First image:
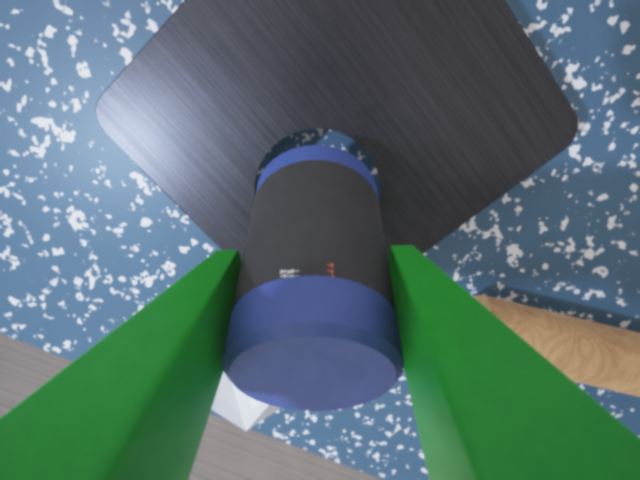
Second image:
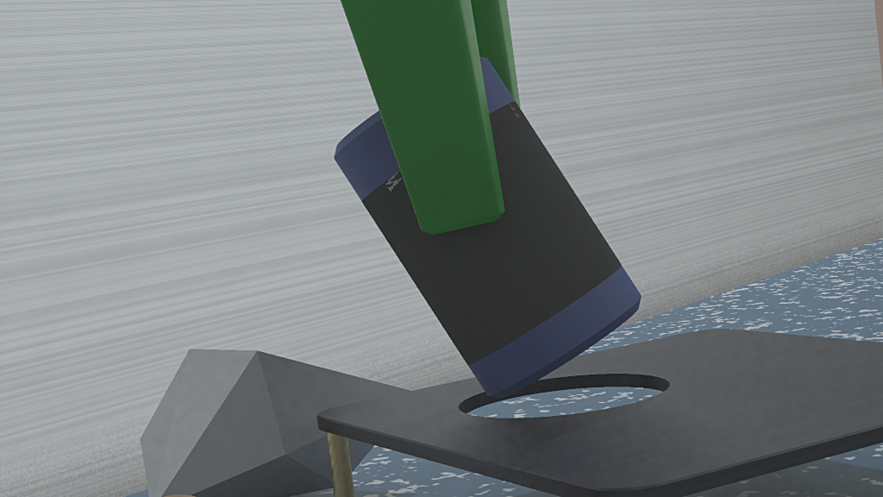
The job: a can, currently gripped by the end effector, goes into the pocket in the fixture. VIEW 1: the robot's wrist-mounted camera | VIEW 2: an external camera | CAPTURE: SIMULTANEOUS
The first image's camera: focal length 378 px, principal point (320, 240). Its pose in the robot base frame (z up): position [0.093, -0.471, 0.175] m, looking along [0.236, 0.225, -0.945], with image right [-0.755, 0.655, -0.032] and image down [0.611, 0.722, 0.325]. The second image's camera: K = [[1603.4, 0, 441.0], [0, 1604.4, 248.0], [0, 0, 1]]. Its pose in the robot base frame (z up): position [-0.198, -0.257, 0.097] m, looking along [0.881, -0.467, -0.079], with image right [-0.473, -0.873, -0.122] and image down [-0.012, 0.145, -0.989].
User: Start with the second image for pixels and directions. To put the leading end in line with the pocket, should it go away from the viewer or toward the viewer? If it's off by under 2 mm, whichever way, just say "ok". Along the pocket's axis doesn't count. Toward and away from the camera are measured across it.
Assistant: ok
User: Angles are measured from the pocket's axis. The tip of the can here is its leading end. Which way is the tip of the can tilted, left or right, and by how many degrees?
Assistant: Right, 26 degrees
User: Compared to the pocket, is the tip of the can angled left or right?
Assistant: Right.
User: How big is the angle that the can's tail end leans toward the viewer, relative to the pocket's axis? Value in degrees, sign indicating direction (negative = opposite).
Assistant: -3
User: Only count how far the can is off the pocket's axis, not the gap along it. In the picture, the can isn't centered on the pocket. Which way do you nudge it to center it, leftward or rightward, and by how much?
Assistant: Leftward, 2.3 mm
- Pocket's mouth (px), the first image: (317, 194)
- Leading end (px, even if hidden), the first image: (316, 193)
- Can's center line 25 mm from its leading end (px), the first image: (315, 243)
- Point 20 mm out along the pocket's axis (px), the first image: (315, 207)
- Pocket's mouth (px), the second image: (563, 394)
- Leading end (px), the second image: (568, 352)
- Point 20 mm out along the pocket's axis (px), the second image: (553, 310)
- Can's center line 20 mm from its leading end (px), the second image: (521, 280)
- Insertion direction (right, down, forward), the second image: [0.12, 0.99, 0.08]
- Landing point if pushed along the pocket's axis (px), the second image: (573, 394)
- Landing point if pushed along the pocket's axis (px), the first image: (317, 188)
